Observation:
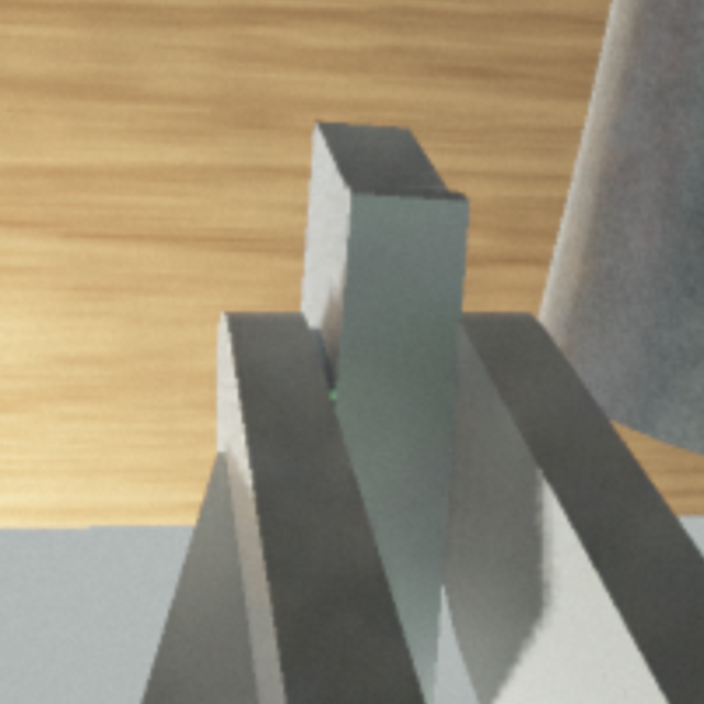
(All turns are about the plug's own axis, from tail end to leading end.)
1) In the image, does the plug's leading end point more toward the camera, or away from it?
away

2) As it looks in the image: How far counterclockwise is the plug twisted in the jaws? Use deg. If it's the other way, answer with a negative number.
-4.1

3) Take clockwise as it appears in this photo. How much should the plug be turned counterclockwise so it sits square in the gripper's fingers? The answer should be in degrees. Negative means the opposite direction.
4.1

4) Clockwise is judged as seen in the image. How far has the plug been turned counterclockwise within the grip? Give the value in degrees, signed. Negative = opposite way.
-4.1
